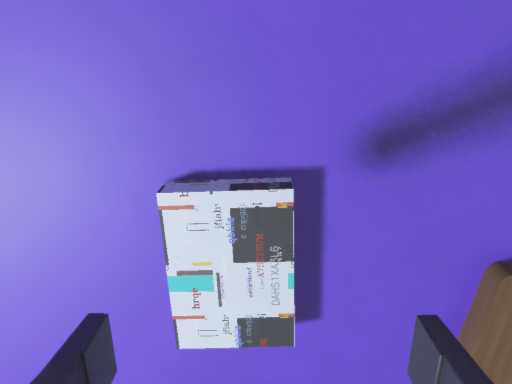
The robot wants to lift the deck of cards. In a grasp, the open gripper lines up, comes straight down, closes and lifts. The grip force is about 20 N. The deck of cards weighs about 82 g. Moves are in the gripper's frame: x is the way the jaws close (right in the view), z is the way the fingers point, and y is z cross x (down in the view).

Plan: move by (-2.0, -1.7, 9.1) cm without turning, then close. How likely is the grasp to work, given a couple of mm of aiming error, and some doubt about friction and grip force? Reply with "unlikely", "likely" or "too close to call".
likely
